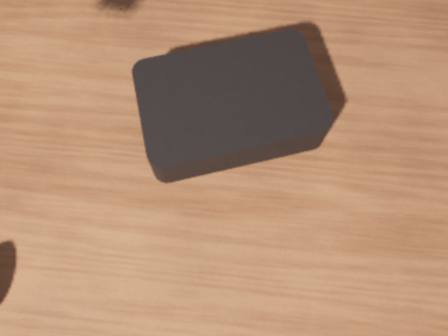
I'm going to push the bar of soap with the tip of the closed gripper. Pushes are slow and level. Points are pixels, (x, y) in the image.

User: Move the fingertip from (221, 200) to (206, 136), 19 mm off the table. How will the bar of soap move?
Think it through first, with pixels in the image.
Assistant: In the image, it goes mostly up.
The center of mass is at (230, 104). Projected to the push's height, it's at (230, 99).
The push's line passes left of the center of mass.
Pushing up, left of the center of mass, turns it clockwise.
Answer: It slides, and turns clockwise by about 20° (seen from above).
